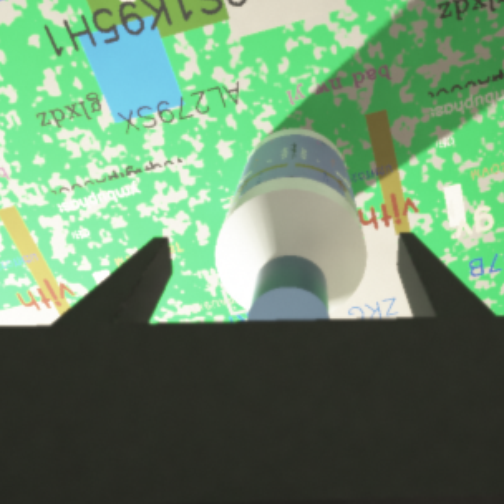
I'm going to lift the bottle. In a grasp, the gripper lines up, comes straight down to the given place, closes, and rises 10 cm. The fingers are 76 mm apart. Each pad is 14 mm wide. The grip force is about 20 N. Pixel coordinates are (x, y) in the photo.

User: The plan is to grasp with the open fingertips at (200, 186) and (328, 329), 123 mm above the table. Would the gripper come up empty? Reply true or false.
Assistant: false
